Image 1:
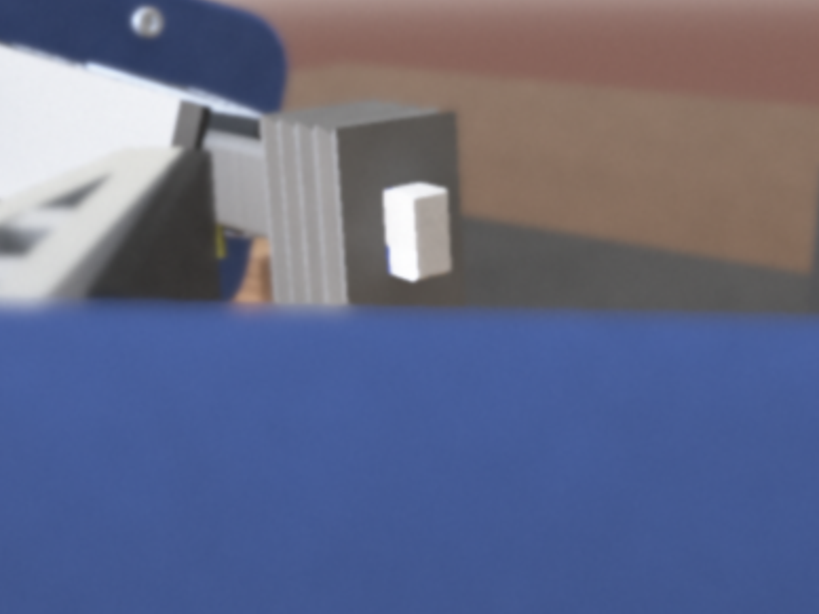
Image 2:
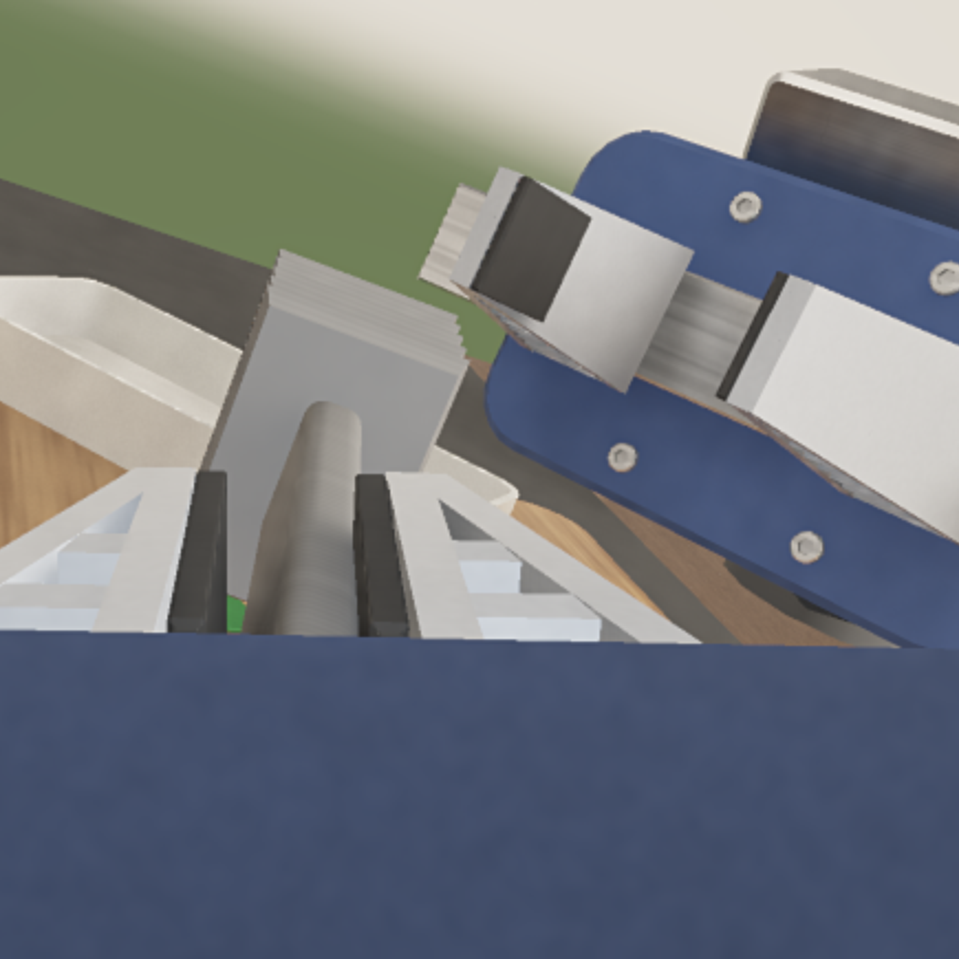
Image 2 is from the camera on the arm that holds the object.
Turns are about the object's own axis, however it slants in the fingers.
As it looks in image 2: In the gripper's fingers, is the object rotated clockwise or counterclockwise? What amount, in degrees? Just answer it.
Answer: Clockwise, 19 deg
